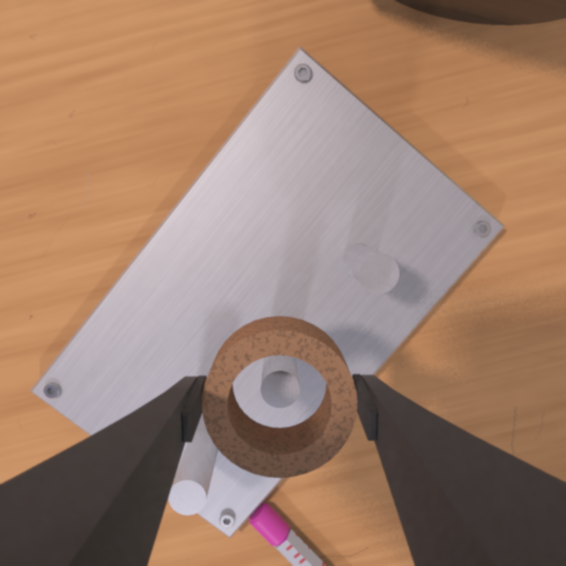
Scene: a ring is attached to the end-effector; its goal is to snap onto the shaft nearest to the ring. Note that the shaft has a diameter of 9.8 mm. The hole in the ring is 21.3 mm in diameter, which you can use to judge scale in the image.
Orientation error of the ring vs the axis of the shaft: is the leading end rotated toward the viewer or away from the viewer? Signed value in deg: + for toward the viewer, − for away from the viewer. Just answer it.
0
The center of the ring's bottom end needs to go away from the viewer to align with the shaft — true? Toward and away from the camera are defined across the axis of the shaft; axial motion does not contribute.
Yes
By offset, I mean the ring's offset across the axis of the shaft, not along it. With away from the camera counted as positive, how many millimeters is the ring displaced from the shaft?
-5 mm
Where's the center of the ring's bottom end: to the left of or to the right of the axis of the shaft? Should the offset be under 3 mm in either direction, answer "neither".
neither
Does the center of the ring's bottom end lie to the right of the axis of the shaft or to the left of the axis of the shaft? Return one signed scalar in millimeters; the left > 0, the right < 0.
0
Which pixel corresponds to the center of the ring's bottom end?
(279, 383)
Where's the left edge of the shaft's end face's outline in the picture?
(260, 389)
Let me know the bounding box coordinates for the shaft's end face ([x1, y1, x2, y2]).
[260, 370, 299, 408]
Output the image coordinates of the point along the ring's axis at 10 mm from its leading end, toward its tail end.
(279, 400)
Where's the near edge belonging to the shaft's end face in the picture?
(280, 370)
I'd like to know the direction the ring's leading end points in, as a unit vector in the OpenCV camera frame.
[-0.01, -0.16, 0.99]
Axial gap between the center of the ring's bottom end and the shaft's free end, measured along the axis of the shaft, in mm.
11 mm
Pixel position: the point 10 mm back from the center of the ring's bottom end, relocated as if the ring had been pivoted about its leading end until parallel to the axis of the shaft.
(279, 399)
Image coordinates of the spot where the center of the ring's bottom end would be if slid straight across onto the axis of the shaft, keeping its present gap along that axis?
(280, 406)
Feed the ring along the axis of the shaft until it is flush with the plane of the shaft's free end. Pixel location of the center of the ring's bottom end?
(279, 368)
